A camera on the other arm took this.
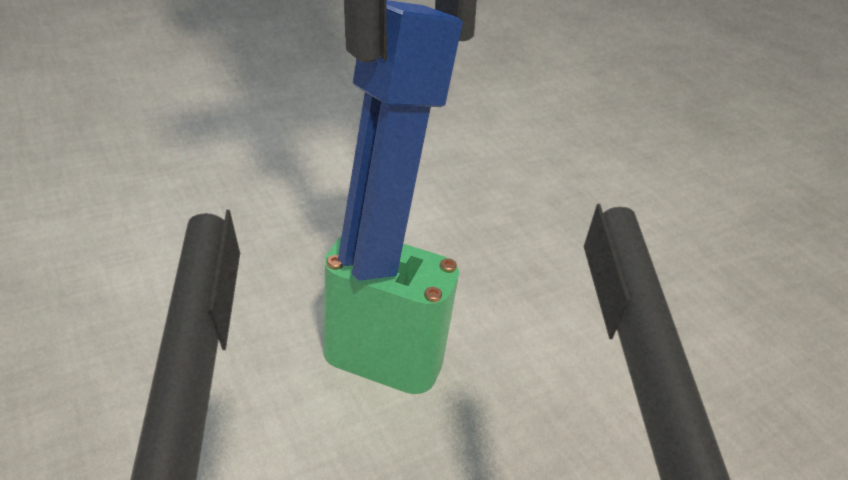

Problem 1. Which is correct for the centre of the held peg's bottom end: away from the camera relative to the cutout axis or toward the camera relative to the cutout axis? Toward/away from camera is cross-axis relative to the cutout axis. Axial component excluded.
Toward
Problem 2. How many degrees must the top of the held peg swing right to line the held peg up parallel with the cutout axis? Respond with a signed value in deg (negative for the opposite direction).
-5.3
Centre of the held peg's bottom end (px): (367, 268)
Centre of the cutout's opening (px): (396, 266)
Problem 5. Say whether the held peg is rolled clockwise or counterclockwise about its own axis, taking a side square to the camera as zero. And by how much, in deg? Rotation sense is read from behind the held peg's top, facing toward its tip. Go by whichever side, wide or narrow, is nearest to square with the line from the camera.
33.7° counterclockwise
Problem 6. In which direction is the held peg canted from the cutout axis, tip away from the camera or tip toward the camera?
Toward
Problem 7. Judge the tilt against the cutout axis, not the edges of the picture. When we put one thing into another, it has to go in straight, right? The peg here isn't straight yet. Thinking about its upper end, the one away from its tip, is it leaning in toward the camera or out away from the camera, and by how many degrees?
Out away from the camera, 15.4 degrees.
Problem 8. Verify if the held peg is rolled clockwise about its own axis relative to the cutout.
Yes
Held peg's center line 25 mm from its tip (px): (378, 207)
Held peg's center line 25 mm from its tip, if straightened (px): (370, 216)
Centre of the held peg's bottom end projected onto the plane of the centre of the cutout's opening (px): (366, 274)
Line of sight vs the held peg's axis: 63.2°
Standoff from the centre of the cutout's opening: 3.2 mm
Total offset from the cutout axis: 12.6 mm
